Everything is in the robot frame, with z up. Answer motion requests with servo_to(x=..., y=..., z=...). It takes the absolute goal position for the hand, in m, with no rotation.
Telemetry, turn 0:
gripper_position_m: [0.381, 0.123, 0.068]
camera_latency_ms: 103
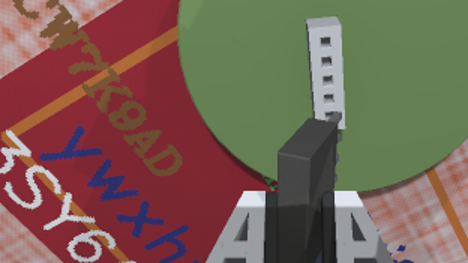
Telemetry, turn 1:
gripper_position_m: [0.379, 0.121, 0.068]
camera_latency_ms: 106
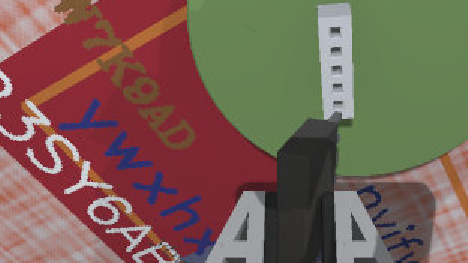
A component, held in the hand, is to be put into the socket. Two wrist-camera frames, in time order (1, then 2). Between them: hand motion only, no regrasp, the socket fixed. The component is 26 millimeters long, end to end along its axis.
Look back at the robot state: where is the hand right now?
[0.379, 0.121, 0.068]
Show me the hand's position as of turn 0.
[0.381, 0.123, 0.068]
